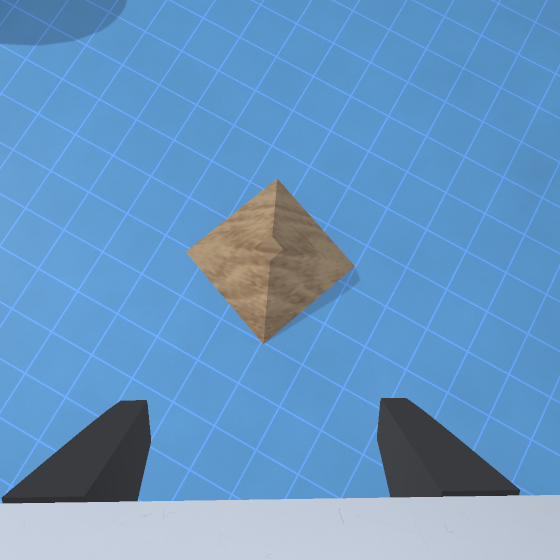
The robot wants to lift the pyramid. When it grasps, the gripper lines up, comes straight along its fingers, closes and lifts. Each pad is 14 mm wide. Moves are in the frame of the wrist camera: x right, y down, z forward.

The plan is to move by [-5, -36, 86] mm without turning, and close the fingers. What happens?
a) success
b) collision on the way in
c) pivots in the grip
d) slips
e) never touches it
d

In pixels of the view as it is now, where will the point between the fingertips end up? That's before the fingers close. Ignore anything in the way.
[258, 289]

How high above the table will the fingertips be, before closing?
10 mm

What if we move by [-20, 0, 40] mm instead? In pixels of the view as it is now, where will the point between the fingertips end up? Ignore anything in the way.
[213, 388]

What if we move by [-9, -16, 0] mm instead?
[234, 364]
